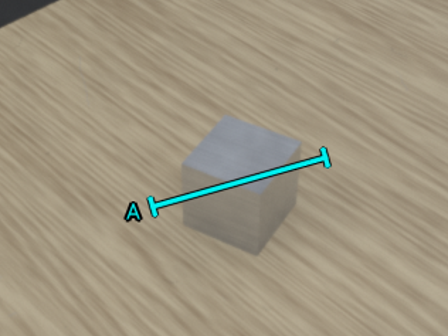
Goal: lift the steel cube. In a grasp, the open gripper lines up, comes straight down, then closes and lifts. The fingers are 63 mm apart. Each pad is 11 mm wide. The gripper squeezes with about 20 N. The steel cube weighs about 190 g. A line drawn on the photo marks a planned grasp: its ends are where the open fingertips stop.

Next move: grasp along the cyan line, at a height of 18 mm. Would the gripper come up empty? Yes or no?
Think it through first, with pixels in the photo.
Open fingertips: (152, 206) and (325, 157)
Way in: clear.
The fingers overlap it by 11 mm from their tips.
Width at the pads: 40 mm
Once gripped, the pads press on it about 10° from head-on.
Weight: about 190 g
Center of mass: (241, 184), 2 mm horizontally from the middle of where it's gripped
The pads can hold that.
Answer: No
